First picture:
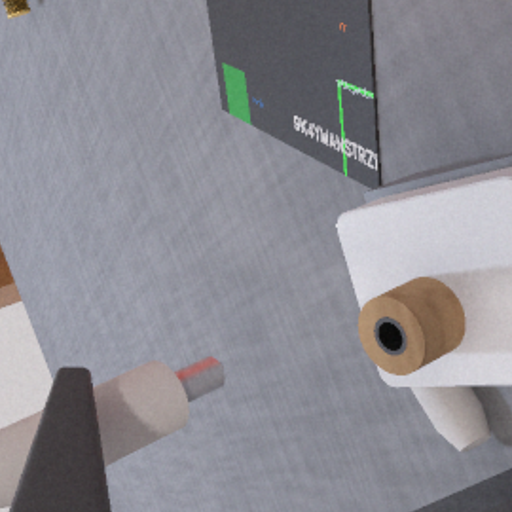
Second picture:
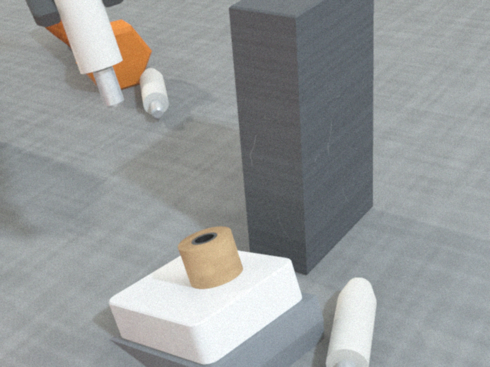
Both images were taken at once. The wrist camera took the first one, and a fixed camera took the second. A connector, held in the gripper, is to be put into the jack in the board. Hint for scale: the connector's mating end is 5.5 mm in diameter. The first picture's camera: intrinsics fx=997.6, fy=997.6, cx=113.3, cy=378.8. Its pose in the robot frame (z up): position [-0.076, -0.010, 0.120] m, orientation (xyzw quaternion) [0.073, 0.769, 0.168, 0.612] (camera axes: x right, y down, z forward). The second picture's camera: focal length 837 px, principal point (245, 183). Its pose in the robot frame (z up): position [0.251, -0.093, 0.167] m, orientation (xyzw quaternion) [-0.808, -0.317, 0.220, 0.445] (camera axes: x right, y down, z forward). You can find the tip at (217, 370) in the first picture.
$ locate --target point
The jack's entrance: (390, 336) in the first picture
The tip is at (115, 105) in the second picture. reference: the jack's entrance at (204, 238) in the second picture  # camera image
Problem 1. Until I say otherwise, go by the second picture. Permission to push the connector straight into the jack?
No. Shift the connector 11 mm to the right and 1 mm away from the viewer. Then guide it straight in.
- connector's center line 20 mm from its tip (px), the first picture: (119, 416)
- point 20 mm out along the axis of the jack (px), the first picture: (316, 374)
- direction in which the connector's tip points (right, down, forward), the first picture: [0.80, -0.36, 0.48]
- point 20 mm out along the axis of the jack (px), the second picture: (182, 174)
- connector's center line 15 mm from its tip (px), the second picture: (96, 52)
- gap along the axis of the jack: 44 mm
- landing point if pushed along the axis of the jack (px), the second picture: (167, 252)
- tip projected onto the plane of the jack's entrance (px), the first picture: (397, 284)
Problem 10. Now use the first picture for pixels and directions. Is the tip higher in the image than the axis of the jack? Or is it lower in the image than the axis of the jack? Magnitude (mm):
8 mm higher
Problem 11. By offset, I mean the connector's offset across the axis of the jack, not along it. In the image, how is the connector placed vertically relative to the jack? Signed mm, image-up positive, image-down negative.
+8 mm
